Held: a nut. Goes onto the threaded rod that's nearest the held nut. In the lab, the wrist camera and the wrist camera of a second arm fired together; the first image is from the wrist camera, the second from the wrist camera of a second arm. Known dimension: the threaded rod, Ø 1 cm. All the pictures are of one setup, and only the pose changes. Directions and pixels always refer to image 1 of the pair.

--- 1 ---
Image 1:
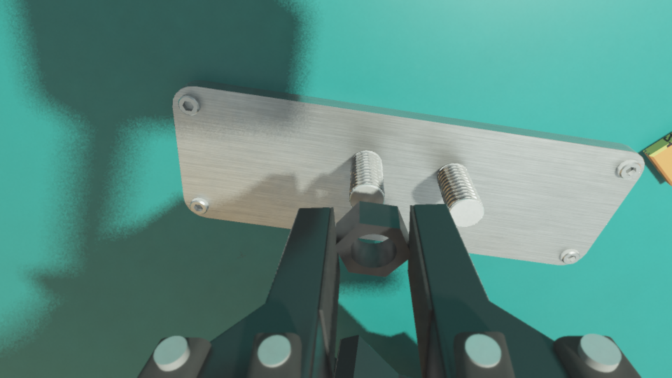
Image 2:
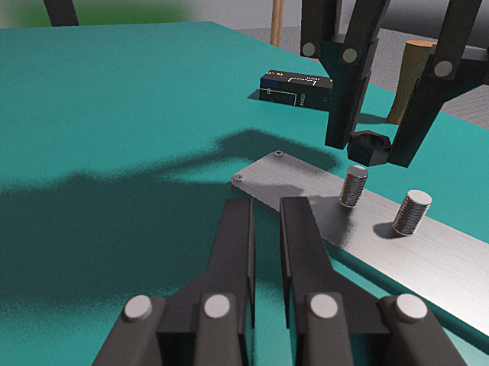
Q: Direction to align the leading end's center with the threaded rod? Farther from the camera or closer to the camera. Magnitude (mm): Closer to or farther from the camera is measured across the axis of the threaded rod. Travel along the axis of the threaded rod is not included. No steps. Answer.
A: Closer, 1.8 mm

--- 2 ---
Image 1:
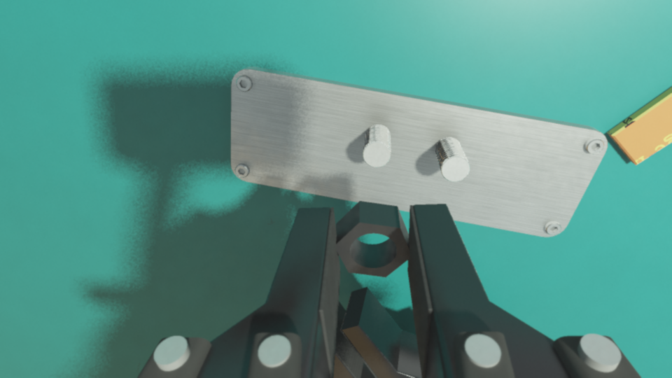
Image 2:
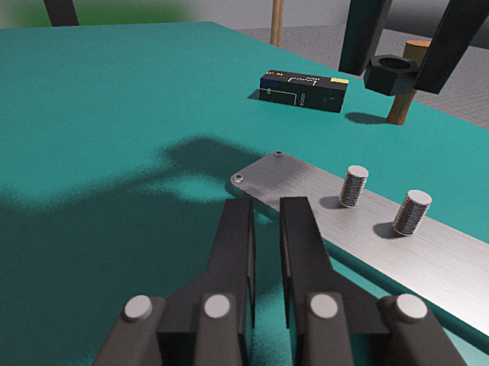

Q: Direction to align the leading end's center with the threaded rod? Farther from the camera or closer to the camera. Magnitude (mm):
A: Closer, 2.9 mm

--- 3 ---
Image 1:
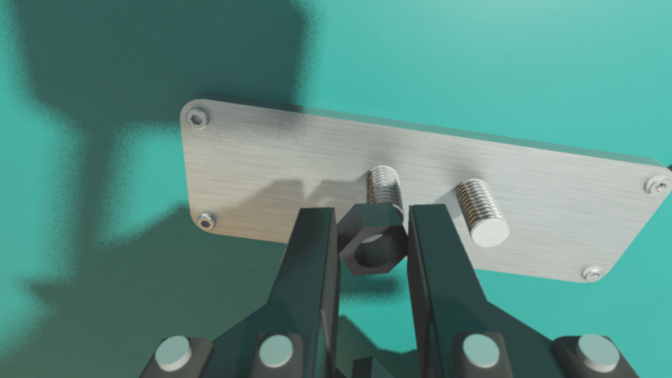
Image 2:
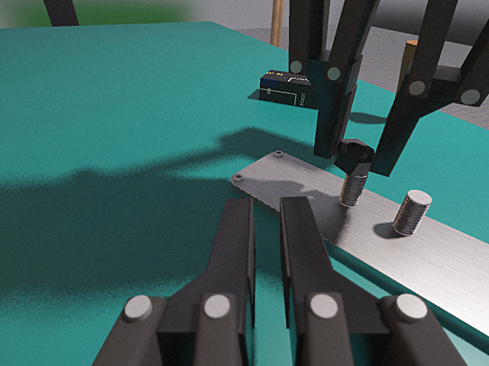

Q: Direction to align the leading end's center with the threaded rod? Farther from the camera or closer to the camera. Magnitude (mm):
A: Closer, 0.2 mm

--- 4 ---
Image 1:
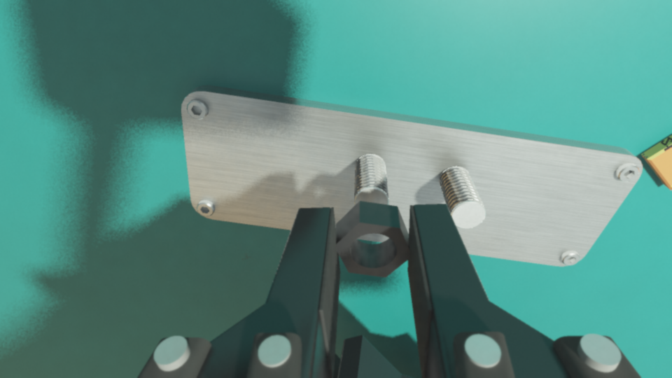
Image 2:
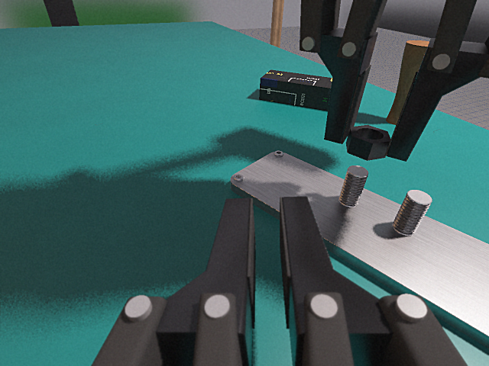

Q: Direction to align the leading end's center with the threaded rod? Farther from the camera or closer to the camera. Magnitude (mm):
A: 0.0 mm
